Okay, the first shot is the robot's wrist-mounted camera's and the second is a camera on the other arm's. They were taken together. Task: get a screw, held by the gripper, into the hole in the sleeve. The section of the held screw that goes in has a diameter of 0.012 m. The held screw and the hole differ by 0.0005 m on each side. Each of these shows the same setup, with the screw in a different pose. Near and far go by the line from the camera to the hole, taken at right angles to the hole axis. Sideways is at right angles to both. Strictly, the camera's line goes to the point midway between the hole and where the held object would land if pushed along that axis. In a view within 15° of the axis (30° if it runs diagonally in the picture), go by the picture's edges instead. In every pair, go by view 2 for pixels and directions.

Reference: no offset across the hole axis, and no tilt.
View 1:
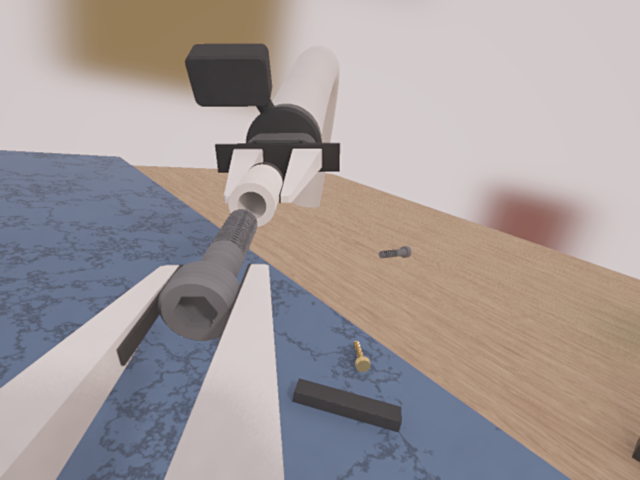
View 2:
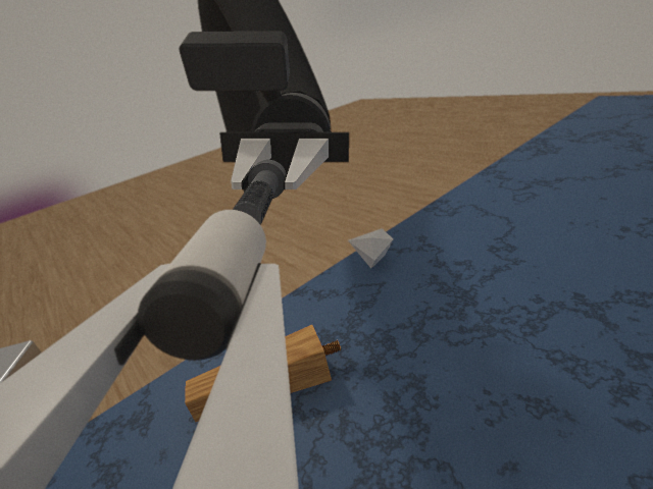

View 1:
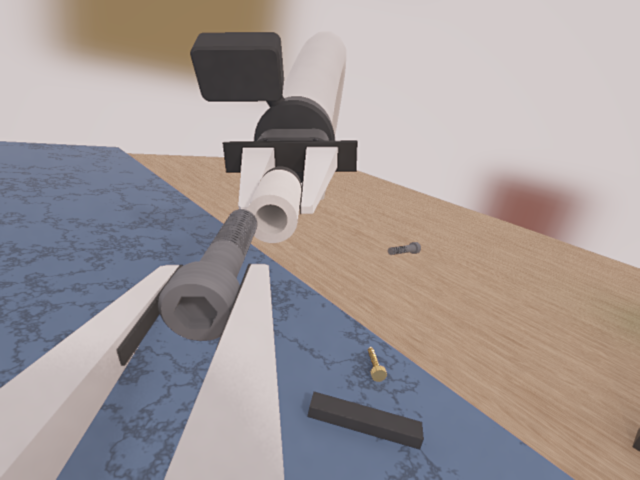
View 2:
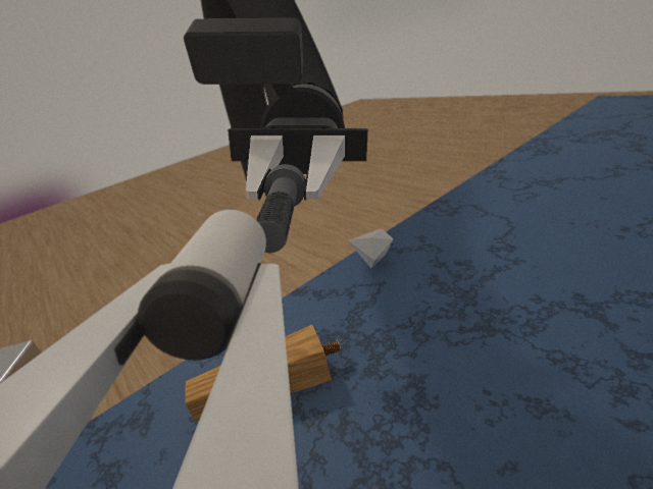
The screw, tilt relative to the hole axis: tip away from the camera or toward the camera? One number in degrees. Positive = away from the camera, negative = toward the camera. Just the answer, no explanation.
1.7

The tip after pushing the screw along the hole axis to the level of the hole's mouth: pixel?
[267, 240]

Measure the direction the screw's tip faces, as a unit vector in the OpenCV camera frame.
[0.00, 0.45, -0.90]

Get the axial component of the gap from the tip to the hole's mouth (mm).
2.5 mm

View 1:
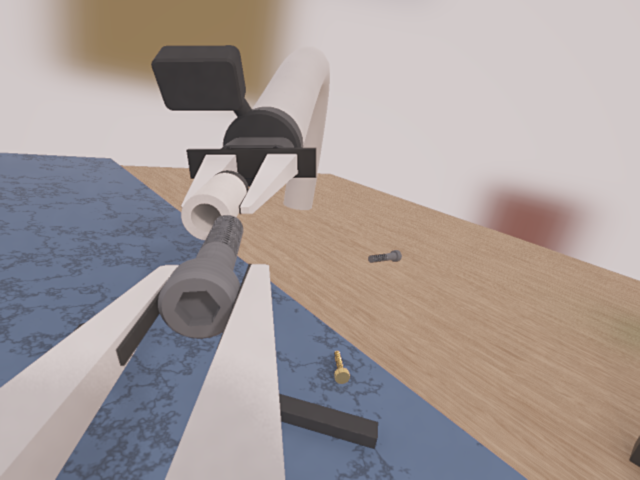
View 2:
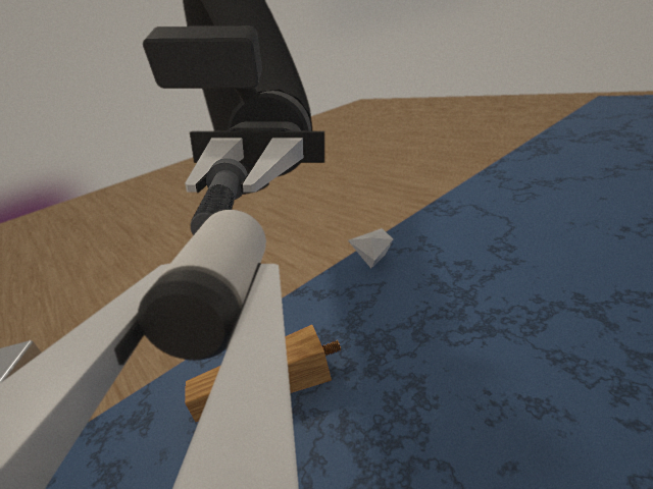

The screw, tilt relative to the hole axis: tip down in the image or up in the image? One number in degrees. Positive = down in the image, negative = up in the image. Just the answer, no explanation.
3.3

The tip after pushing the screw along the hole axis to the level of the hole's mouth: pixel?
[197, 241]

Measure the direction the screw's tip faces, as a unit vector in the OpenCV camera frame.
[0.11, 0.46, -0.88]

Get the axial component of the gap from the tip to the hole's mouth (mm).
11.0 mm

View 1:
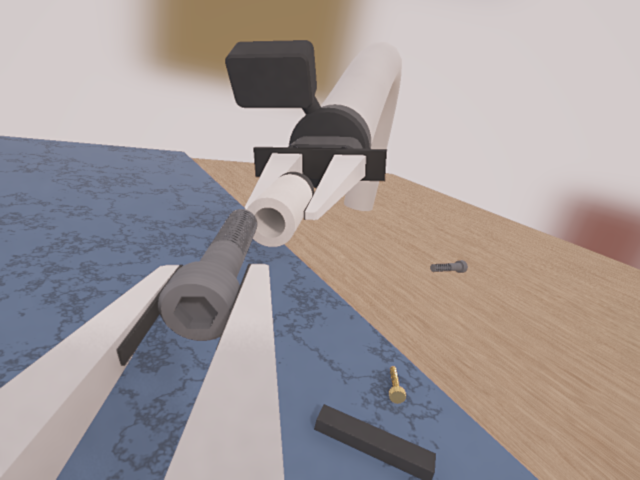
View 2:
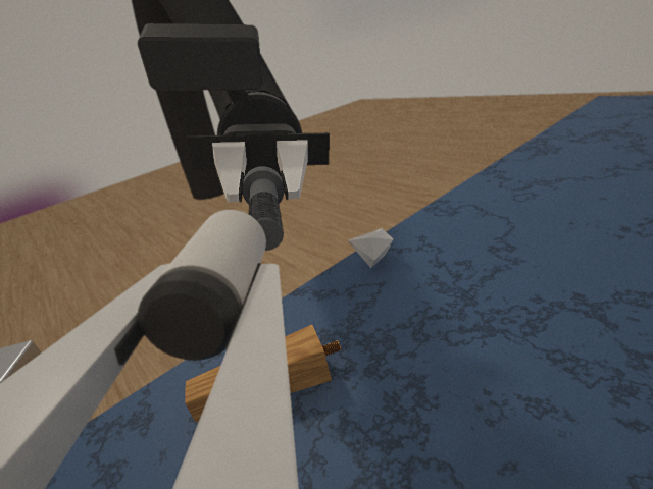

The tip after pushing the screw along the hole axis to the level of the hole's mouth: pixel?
[264, 238]

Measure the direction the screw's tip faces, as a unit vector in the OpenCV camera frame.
[0.17, 0.41, -0.90]

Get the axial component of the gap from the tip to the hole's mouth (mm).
2.8 mm

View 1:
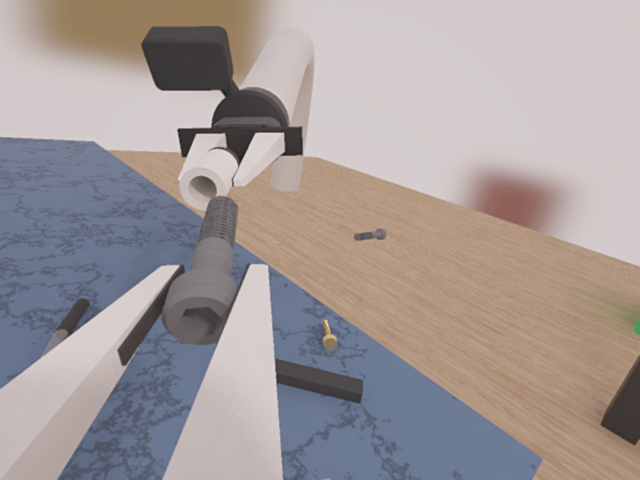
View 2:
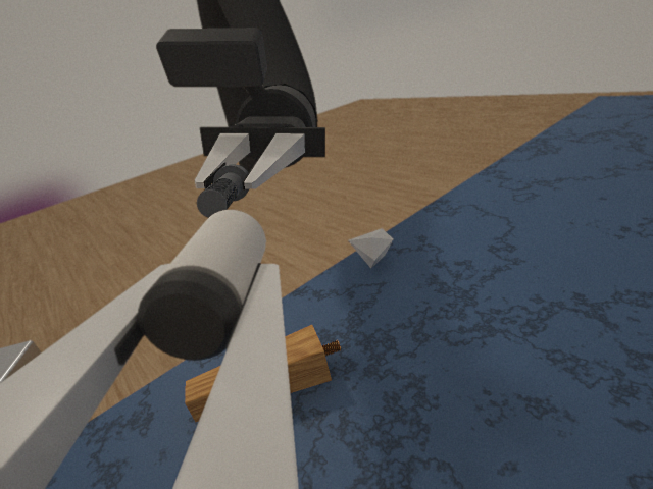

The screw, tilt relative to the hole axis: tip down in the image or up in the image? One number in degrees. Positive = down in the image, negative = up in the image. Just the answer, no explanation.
-6.1

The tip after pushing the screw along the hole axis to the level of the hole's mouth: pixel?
[184, 234]

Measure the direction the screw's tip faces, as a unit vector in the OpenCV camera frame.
[0.09, 0.32, -0.94]

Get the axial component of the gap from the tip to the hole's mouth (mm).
30.3 mm

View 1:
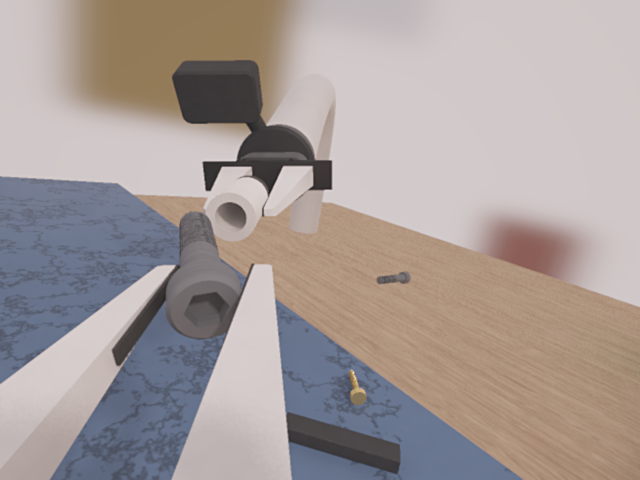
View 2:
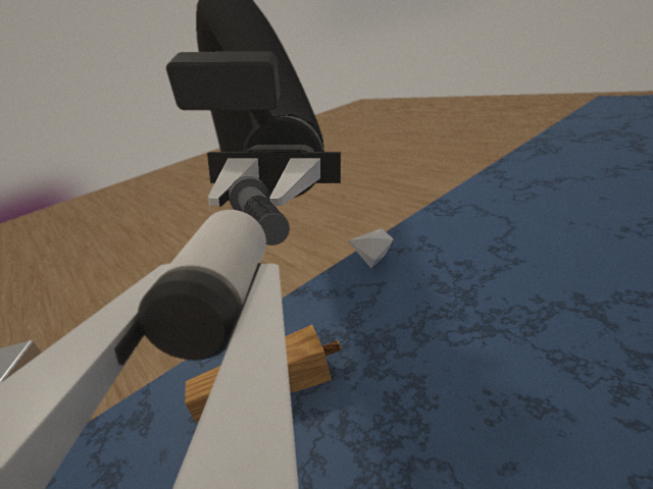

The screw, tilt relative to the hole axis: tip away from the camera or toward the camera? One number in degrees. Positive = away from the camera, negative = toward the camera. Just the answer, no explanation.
-13.1

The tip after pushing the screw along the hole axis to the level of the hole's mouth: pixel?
[269, 241]

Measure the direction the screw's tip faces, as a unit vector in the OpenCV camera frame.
[0.34, 0.32, -0.88]

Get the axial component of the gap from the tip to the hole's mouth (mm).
9.6 mm
